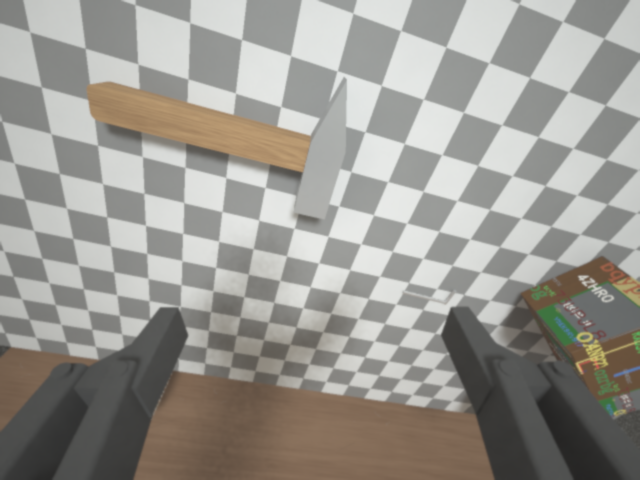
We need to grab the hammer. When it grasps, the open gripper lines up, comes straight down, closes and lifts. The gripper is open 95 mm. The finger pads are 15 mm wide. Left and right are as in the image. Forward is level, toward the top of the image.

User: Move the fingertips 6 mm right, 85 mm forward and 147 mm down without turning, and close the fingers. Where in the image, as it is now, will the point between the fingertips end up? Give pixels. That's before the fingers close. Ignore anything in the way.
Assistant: (324, 45)

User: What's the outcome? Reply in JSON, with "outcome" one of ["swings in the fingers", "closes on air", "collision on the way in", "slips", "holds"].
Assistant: {"outcome": "closes on air"}
